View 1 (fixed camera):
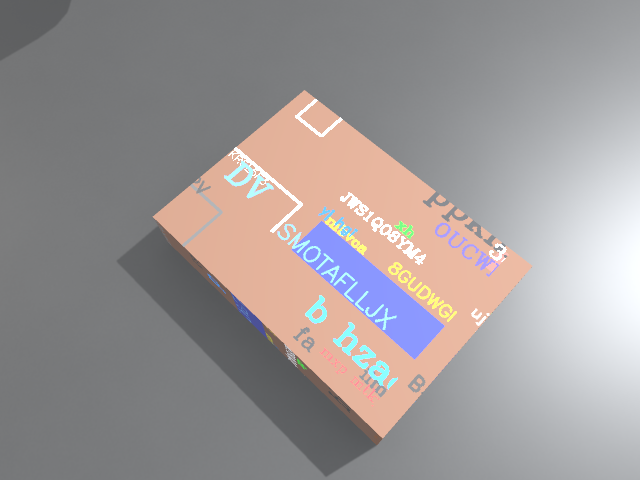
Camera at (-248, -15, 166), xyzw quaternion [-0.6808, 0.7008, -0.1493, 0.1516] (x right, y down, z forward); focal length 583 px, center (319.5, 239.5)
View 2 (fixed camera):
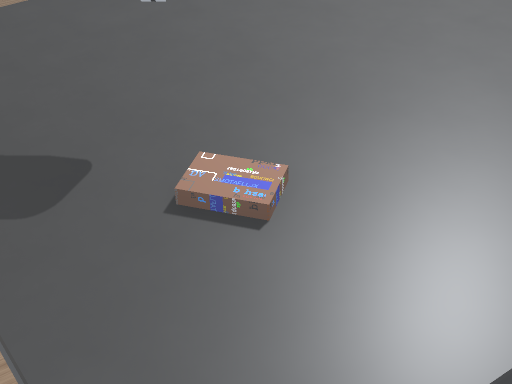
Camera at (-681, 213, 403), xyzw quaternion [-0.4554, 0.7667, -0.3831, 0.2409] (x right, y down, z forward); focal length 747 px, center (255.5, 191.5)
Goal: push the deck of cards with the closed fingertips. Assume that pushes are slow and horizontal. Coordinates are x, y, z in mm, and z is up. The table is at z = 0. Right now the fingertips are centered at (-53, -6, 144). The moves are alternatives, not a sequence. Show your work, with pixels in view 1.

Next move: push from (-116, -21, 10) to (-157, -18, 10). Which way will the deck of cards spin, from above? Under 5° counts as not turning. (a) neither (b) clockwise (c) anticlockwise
Center of mass: (337, 253)
Path: (332, 74) to (329, 181)
Looking along the push, its line passes 3 mm right of the center of mass.
The fingertip meets that side 42° from head-on, so it slides along it, and the force ends up right of the center of mass.
That turns it counterclockwise.
Answer: c

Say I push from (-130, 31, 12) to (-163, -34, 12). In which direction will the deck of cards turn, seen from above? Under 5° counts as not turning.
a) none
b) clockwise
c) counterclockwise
Center of mass: (337, 253)
Path: (172, 110) to (380, 191)
Looking along the push, its line passes 22 mm left of the center of mass.
Pushing on the left turns it clockwise.
Answer: b

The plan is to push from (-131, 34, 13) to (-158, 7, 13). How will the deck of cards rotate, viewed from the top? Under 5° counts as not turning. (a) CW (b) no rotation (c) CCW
Center of mass: (337, 253)
Path: (163, 108) to (244, 179)
Looking along the push, its line passes 3 mm right of the center of mass.
That leaves almost no lever to turn it.
Answer: b
